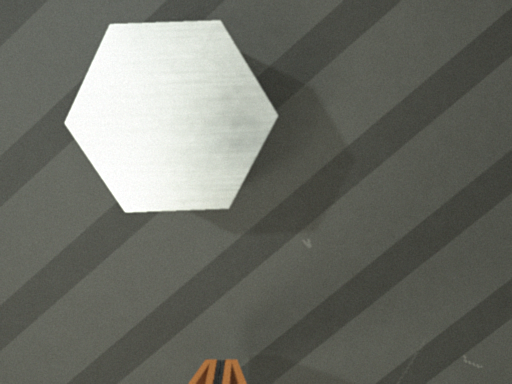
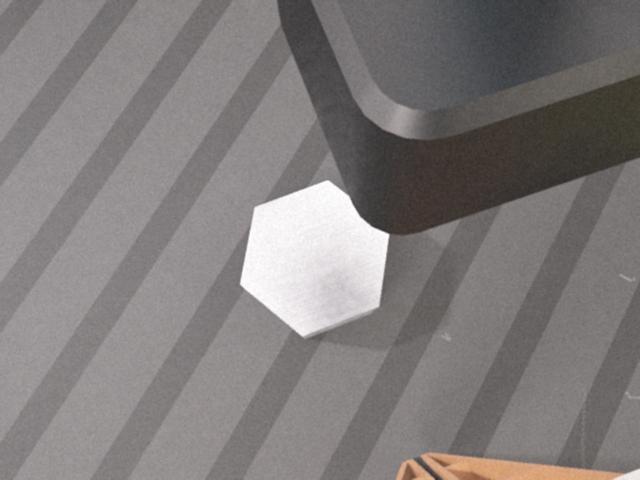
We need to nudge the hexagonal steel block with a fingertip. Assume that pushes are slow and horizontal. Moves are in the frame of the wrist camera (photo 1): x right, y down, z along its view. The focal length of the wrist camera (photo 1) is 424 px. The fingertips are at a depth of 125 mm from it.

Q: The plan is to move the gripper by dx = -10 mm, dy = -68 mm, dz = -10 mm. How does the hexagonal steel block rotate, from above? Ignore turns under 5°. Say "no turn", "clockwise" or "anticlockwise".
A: no turn

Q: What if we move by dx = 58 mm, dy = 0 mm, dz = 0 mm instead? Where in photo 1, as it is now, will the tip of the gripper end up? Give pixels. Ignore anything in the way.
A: (419, 378)

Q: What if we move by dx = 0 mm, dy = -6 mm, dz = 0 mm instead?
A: (221, 356)

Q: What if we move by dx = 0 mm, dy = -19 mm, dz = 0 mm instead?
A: (221, 313)
